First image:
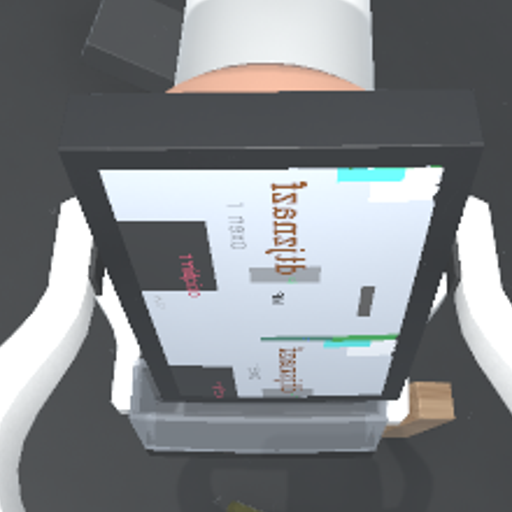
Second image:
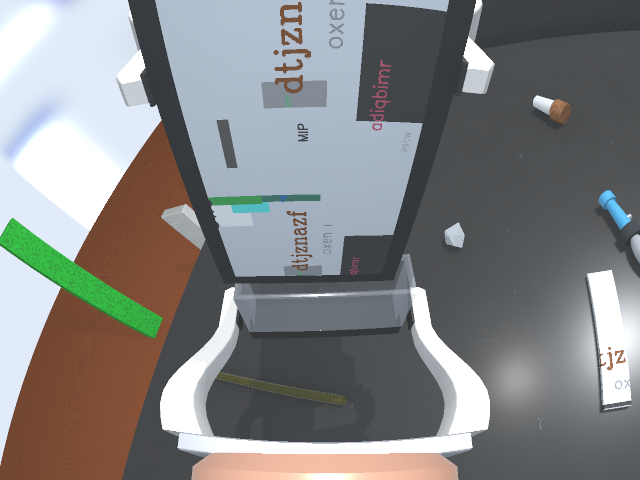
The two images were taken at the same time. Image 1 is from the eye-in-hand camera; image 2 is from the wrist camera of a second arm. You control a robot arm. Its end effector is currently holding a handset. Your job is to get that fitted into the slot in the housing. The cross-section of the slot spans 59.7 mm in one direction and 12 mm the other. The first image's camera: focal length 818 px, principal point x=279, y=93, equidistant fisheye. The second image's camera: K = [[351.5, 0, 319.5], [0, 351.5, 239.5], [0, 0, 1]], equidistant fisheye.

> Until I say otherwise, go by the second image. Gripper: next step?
Move the handset 6 mm right. Then push it straight in.
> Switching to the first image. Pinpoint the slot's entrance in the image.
x=258, y=390
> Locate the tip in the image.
x=281, y=384
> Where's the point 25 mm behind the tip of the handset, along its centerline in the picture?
x=279, y=346
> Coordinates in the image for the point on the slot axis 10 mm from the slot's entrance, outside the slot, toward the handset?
x=257, y=377
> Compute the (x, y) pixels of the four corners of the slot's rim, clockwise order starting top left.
x=141, y=366, x=376, y=367, x=378, y=411, x=138, y=410
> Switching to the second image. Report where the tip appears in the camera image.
x=308, y=270
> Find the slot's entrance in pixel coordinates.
x=325, y=276
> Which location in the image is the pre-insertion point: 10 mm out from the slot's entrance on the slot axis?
x=325, y=260
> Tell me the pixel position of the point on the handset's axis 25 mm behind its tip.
x=307, y=224
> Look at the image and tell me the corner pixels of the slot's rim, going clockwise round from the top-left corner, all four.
x=243, y=264, x=405, y=258, x=410, y=287, x=240, y=292
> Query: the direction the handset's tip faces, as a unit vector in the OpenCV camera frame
[-0.01, 0.59, 0.80]
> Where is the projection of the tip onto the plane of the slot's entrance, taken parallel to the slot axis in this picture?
x=309, y=277
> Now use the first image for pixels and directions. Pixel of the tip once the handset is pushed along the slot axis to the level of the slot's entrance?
x=281, y=390
